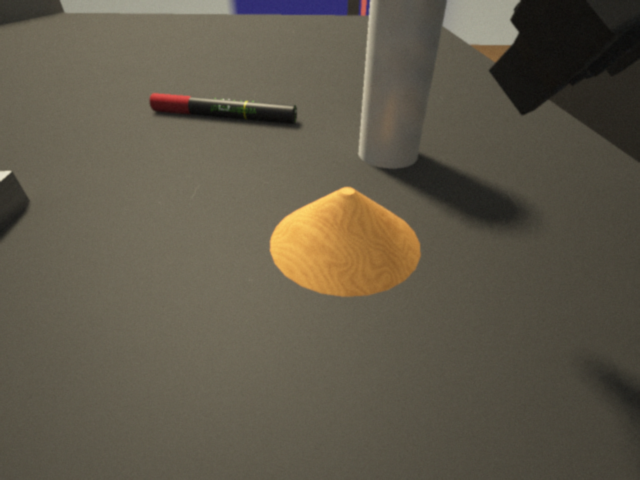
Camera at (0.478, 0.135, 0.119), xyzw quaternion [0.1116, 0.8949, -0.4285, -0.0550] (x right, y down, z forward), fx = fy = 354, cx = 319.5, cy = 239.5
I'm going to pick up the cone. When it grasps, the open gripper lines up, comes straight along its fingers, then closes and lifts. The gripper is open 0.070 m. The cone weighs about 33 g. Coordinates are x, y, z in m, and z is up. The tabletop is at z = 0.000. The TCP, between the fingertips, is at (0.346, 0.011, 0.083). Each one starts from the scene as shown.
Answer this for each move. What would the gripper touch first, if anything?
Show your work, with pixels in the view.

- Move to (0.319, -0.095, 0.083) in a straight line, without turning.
Path of the gripper's tip: (562, 72) to (471, 28)
Height above the table: 0.083 m to 0.083 m
After 0.099 m, a finger hits the cylinder at (433, 24).
Answer: The cylinder

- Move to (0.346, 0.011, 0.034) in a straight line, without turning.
Path of the gripper's tip: (562, 72) to (519, 180)
Height above the table: 0.083 m to 0.034 m
Nothing is in the way.
Answer: Nothing

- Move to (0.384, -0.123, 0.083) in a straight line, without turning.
Path of the gripper's tip: (562, 72) to (361, 25)
Height above the table: 0.083 m to 0.083 m
After 0.096 m, a finger hits the cylinder at (433, 17).
Answer: The cylinder
